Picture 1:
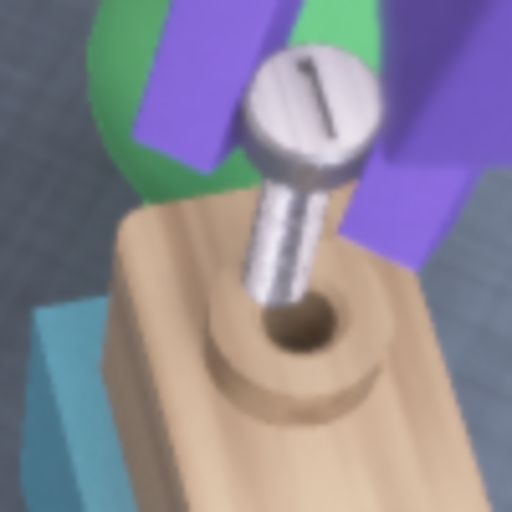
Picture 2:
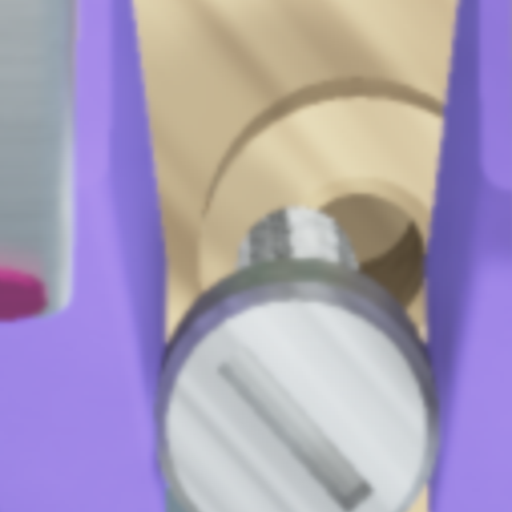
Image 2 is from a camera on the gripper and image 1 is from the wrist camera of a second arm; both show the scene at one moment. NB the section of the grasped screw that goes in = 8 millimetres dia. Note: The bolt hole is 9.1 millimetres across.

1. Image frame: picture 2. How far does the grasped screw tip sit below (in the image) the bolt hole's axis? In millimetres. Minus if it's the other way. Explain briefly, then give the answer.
Tip at [296, 265], bolt hole at [360, 266]
Gap along the axis ≈ 3.4 mm
Pushed straight in, it lands at [296, 253]
Its miss has a component of 12.8 px toward the top of the picture
Scale that way ≈ 15.06 px/mm
Offset = 12.8 / 15.06 = 0.8 mm
So: -0.8
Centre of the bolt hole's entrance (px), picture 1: [300, 314]
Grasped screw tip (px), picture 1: [274, 279]
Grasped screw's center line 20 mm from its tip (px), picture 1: [295, 189]
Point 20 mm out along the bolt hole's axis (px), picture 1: [323, 226]
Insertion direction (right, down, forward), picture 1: [0.00, 0.38, 0.93]
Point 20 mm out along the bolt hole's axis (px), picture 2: [368, 340]
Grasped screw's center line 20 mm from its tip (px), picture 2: [296, 343]
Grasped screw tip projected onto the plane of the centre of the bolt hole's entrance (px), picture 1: [271, 293]
